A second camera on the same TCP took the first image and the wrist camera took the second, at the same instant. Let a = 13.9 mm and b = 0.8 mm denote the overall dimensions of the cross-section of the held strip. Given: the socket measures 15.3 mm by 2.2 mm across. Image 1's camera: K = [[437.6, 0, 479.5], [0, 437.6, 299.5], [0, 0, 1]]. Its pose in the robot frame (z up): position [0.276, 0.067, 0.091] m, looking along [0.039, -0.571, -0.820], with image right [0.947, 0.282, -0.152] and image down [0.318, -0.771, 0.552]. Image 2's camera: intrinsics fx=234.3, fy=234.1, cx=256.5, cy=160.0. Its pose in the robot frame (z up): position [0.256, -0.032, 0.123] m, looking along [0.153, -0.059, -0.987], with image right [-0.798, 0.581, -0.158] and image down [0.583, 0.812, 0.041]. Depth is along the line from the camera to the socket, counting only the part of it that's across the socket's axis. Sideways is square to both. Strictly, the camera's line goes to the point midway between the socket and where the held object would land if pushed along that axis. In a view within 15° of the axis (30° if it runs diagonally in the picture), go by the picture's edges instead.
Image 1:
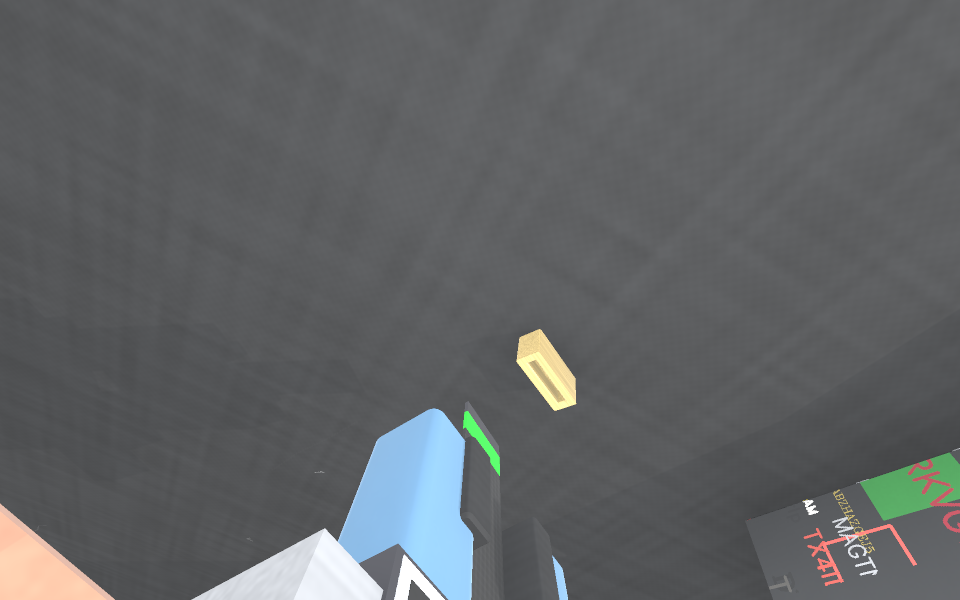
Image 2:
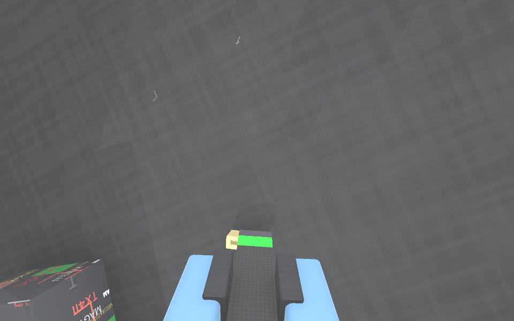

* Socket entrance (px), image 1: (547, 382)
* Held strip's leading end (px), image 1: (482, 424)
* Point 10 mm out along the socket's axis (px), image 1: (545, 412)
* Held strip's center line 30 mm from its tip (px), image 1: (480, 529)
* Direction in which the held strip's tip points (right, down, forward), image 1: [0.01, -0.31, 0.95]
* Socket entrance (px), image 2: (244, 244)
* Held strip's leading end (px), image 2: (255, 231)
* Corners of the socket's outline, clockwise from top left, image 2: (230, 240), (260, 243), (259, 248), (230, 244)
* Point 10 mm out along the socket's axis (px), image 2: (240, 252)
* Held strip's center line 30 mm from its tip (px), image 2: (253, 288)
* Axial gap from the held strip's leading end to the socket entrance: 15 mm
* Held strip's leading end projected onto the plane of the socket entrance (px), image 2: (260, 221)
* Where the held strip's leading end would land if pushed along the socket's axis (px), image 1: (490, 379)
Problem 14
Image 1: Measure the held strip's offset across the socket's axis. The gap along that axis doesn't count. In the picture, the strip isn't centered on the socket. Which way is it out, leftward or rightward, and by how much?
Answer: Leftward, 14 mm
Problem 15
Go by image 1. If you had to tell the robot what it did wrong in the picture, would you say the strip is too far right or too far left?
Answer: I'd say it's too far left.
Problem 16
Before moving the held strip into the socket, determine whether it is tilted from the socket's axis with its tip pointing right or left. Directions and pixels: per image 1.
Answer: Left
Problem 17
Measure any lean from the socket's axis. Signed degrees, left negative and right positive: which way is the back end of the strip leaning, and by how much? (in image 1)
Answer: +7°
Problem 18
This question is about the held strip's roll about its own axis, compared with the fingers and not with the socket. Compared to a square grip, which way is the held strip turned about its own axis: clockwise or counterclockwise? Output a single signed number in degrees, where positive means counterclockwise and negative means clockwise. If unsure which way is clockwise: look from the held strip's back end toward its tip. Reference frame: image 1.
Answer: -2
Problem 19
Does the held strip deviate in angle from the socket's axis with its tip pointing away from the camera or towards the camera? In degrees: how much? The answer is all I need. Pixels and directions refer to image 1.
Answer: Away, 16°
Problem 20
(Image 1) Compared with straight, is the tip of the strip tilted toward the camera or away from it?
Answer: The tip is tilted 16° away from the camera.
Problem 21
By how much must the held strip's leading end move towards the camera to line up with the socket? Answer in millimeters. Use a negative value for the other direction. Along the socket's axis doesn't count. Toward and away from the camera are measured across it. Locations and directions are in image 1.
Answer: 2
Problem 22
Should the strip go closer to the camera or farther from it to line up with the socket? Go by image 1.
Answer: Closer
